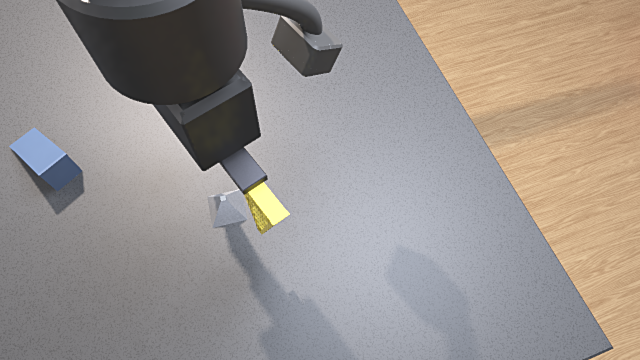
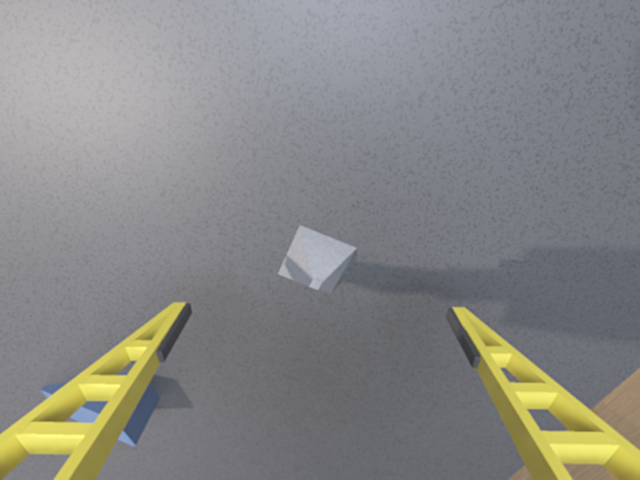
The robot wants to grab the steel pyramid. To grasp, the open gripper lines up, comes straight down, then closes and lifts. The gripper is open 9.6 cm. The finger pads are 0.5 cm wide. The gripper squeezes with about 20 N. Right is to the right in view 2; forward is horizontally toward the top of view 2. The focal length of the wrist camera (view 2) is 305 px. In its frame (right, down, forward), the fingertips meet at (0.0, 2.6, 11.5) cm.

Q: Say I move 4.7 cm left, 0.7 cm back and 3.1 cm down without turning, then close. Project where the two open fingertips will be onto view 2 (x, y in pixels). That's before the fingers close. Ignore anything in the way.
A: (122, 275) and (322, 279)

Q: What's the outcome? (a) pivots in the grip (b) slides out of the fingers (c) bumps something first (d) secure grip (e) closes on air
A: c

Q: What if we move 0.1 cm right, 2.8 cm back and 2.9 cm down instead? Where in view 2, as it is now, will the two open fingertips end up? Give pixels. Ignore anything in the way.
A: (227, 314) and (417, 317)

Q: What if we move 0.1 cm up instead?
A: (191, 308) and (447, 313)
